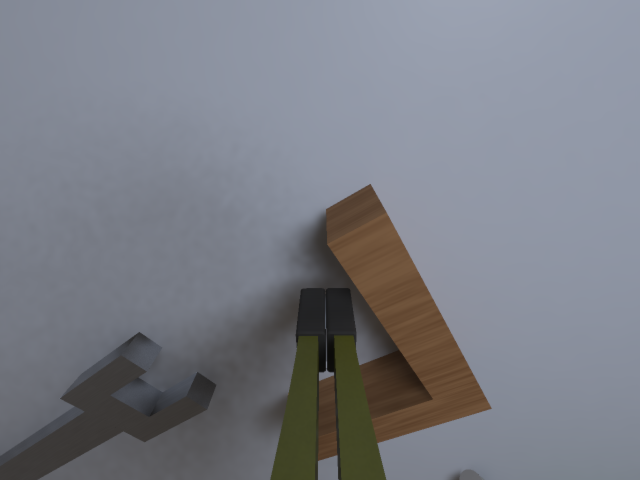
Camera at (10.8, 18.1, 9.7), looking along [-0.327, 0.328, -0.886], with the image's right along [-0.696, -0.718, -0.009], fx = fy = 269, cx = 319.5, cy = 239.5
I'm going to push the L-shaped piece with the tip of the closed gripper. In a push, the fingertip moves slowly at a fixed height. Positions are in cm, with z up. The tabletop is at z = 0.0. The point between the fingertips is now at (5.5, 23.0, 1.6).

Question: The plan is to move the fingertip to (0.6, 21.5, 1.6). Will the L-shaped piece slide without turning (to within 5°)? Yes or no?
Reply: No

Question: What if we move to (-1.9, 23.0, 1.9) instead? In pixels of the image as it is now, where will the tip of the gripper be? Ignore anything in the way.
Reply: (433, 399)
